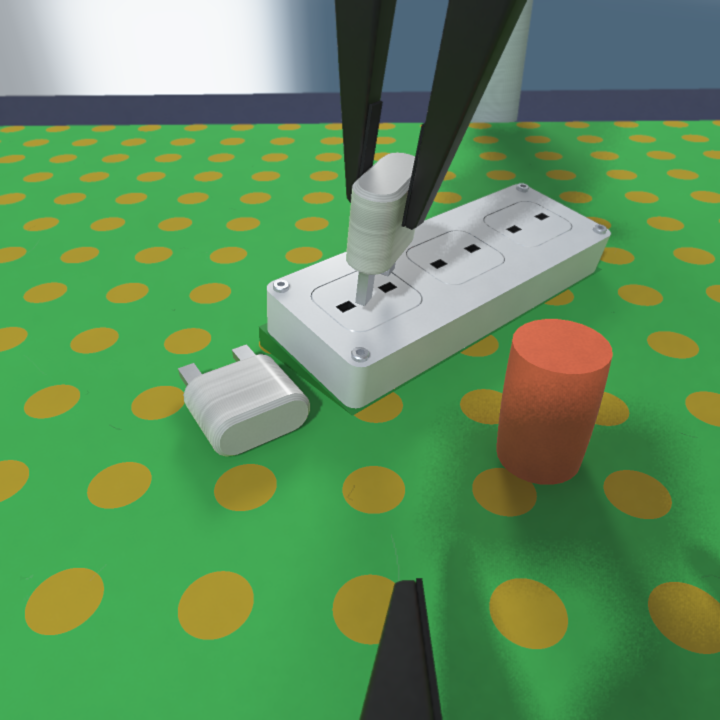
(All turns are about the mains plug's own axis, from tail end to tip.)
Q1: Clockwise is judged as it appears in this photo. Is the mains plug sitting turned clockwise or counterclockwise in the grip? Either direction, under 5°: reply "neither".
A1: counterclockwise
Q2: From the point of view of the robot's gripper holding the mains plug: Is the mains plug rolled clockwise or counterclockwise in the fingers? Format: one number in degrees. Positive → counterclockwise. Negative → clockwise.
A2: 8
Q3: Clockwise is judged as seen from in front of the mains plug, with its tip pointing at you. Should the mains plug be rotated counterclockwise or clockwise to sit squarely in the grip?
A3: counterclockwise
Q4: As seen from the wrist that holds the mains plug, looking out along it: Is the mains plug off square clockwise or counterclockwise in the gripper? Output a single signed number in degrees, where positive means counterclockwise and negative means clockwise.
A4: 8
